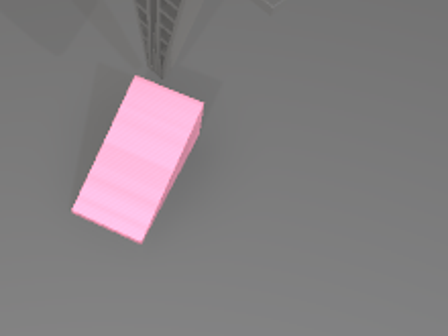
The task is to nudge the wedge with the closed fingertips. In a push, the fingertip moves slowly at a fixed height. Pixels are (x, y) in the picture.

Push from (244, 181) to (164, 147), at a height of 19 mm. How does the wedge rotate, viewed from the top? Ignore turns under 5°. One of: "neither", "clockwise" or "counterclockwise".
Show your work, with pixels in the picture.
In the picture, it goes mostly left.
The center of mass is at (146, 147). Projected to the push's height, it's at (146, 139).
The push's line passes through the center of mass.
Pushing left, through the center of mass, slides it with almost no turn.
Answer: neither
